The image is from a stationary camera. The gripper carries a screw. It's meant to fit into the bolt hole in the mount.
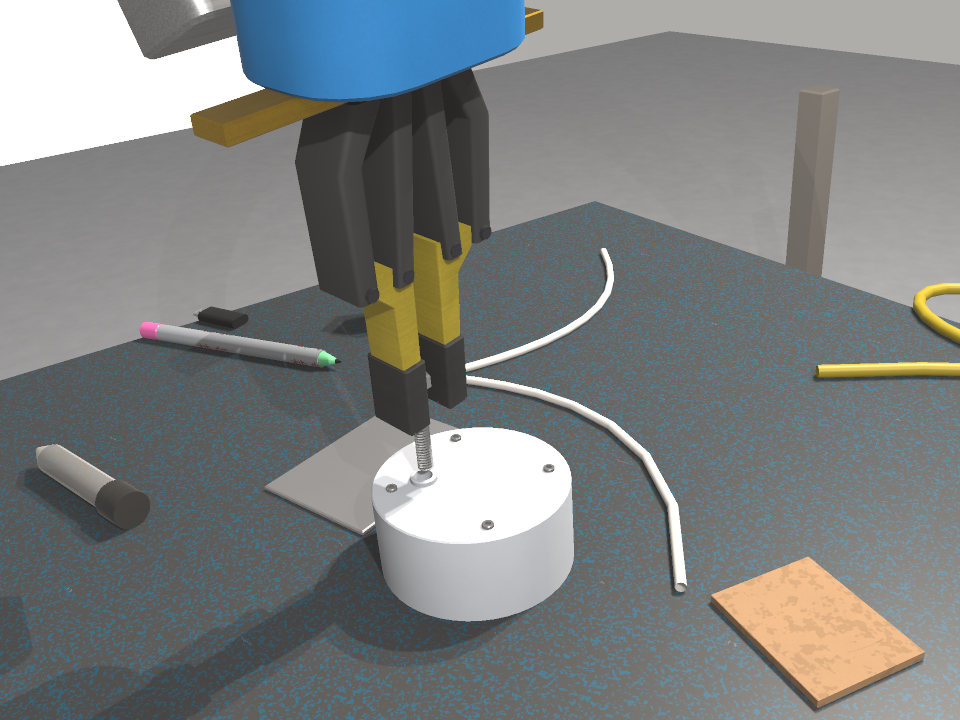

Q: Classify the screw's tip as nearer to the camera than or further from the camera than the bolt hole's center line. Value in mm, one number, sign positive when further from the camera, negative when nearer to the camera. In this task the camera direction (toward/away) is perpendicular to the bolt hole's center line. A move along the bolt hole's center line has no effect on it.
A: -0.2

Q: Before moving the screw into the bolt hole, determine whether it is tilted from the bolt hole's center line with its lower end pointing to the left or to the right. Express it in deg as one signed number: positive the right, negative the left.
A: 0

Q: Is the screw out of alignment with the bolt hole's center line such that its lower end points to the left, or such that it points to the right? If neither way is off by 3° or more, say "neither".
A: neither
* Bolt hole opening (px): (423, 475)
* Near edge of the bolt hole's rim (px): (423, 480)
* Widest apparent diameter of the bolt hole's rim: 19 px
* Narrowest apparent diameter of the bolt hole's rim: 10 px
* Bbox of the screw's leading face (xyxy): [418, 462, 433, 471]
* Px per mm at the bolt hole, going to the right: 2.7
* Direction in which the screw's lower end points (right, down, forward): [0.07, 0.89, 0.46]
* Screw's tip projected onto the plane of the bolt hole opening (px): (426, 474)
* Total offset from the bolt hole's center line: 1.3 mm
